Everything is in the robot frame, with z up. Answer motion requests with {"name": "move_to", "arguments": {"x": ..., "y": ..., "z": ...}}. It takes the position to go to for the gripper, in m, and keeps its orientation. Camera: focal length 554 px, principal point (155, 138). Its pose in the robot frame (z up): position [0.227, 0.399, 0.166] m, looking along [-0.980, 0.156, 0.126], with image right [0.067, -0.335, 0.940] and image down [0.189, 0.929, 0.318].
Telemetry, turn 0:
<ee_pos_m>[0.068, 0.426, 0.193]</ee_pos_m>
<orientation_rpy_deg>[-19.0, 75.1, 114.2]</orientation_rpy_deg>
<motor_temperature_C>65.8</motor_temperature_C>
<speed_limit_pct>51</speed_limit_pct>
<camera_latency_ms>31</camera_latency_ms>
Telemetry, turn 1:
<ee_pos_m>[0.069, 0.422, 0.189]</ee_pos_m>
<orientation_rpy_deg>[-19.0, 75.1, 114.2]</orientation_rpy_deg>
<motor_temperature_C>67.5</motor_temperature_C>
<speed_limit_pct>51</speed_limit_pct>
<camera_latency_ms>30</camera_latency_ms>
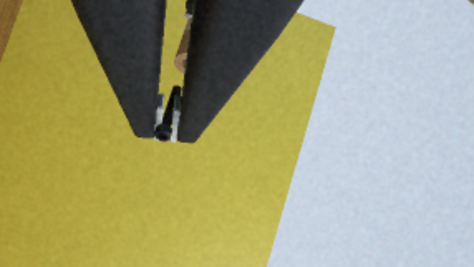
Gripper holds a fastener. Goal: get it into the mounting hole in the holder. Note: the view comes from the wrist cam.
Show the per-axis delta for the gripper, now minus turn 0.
[0.001, -0.004, -0.004]

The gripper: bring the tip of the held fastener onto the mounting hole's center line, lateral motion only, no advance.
{"name": "move_to", "arguments": {"x": 0.068, "y": 0.423, "z": 0.190}}

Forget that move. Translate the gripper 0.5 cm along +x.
{"name": "move_to", "arguments": {"x": 0.074, "y": 0.422, "z": 0.189}}
